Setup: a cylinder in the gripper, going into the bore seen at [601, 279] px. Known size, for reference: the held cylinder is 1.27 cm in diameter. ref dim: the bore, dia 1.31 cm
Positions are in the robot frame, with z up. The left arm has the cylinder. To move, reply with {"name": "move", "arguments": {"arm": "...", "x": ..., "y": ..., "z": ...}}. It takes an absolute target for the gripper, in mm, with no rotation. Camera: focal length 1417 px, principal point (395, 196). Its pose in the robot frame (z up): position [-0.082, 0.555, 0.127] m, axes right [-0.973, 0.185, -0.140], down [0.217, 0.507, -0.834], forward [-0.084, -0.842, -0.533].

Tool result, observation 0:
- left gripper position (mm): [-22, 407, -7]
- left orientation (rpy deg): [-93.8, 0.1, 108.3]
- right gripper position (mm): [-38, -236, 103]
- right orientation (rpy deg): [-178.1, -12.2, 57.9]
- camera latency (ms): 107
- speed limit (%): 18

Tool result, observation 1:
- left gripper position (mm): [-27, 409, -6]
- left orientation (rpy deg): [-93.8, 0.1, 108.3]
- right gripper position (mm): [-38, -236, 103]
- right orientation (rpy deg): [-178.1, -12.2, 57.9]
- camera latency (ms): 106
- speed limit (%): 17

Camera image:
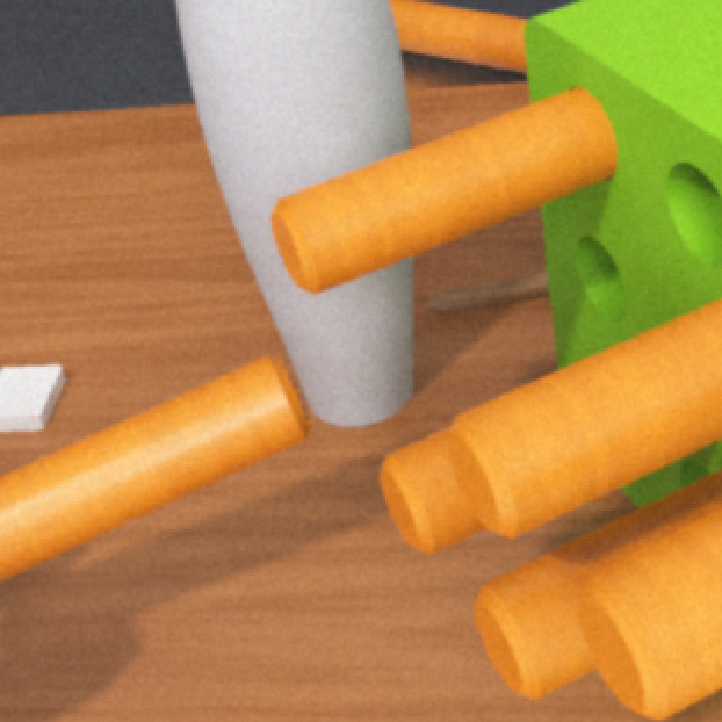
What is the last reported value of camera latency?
106 ms
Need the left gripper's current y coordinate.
409 mm
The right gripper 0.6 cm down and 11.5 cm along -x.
{"name": "move", "arguments": {"arm": "right", "x": -153, "y": -236, "z": 97}}
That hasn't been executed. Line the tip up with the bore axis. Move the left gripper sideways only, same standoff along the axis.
{"name": "move", "arguments": {"arm": "left", "x": -29, "y": 416, "z": -2}}
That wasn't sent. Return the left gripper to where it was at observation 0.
{"name": "move", "arguments": {"arm": "left", "x": -22, "y": 407, "z": -7}}
